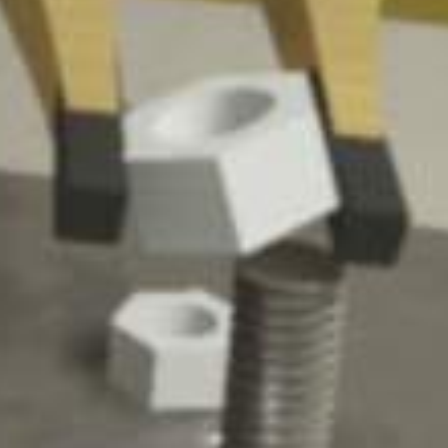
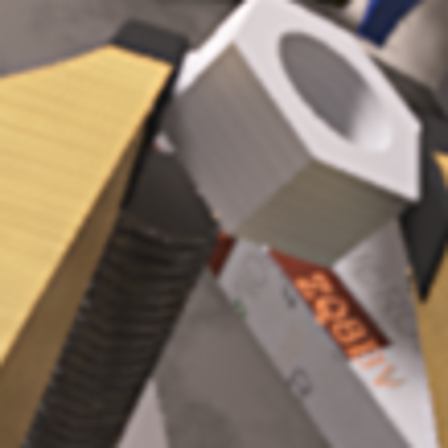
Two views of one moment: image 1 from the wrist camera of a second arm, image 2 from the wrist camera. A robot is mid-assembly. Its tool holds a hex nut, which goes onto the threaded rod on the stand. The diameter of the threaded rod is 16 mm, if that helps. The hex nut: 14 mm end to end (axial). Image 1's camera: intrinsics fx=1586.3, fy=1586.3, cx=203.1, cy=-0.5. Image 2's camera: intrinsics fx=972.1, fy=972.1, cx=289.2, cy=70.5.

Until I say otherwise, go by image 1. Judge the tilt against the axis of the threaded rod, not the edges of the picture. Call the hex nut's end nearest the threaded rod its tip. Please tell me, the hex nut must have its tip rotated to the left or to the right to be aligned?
To the left.
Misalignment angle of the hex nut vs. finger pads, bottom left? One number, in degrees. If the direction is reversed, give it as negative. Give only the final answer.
-22.5
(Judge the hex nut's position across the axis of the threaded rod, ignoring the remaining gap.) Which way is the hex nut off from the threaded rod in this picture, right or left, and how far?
Left, 7.8 mm
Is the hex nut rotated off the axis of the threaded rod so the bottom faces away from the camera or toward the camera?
away
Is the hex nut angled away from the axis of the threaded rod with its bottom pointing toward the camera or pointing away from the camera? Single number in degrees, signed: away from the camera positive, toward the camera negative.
3.5
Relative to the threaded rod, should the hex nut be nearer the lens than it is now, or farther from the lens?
Farther
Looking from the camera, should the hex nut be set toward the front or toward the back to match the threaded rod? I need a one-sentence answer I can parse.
It should be set toward the back.
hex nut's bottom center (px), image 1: x=238, y=206
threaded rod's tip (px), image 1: x=291, y=261
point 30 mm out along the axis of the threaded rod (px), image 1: x=313, y=51
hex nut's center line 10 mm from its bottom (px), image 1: x=221, y=138
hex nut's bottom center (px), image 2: x=256, y=162
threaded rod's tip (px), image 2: x=168, y=189
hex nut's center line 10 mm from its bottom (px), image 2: x=314, y=108
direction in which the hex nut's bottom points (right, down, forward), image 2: [-0.65, 0.63, 0.43]
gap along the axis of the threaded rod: 7.9 mm
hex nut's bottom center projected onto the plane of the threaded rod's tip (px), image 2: x=232, y=212
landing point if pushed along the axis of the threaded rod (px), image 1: x=233, y=260
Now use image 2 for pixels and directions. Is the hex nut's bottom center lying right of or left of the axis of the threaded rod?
right
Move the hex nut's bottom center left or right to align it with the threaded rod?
left
